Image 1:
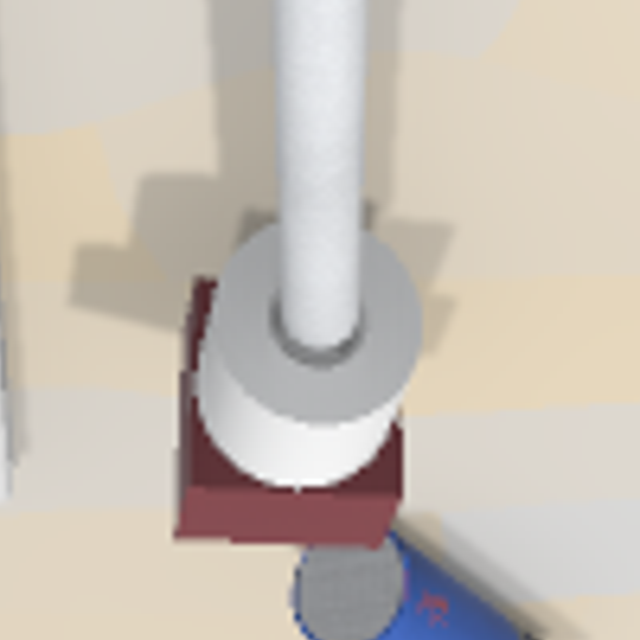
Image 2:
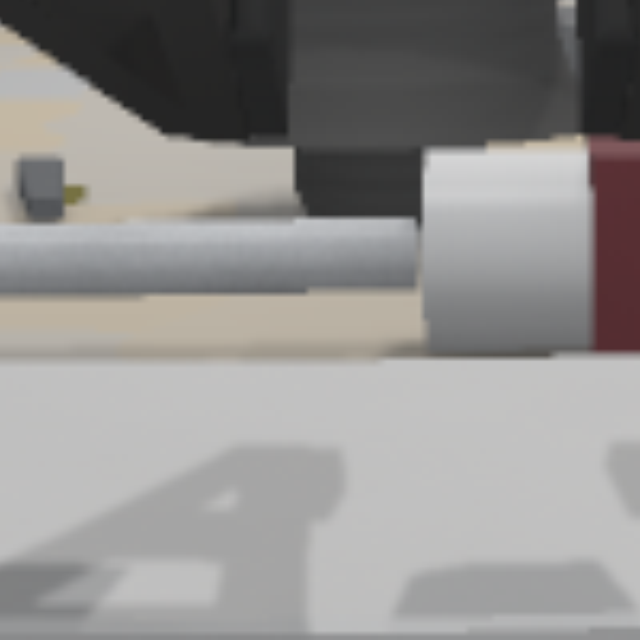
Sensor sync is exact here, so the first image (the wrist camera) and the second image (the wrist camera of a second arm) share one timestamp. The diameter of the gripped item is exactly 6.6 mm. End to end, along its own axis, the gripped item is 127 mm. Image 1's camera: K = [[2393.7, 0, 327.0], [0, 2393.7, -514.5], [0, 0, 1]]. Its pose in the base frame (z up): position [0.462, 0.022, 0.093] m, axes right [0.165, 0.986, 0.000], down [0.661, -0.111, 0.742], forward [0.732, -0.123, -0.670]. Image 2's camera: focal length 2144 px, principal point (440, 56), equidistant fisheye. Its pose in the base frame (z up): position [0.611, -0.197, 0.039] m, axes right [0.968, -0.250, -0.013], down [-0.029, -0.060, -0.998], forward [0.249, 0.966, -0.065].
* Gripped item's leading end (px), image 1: (320, 310)
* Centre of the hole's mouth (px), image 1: (318, 317)
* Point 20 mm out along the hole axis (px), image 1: (352, 213)
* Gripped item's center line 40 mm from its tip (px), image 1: (320, 80)
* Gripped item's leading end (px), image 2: (416, 253)
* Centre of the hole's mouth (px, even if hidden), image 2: (427, 250)
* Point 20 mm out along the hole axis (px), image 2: (208, 251)
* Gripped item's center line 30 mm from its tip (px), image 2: (83, 260)
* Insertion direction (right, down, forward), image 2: [1.00, -0.01, -0.05]
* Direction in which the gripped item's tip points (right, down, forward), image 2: [1.00, -0.02, 0.08]
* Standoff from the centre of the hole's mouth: 1 mm
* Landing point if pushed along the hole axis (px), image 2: (428, 253)
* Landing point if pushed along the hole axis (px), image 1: (318, 315)
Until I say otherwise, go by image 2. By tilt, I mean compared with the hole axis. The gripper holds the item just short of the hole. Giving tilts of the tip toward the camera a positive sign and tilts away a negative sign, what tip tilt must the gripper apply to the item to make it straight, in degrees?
+8°
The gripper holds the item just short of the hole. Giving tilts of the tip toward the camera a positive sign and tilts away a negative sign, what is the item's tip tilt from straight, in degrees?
-8°
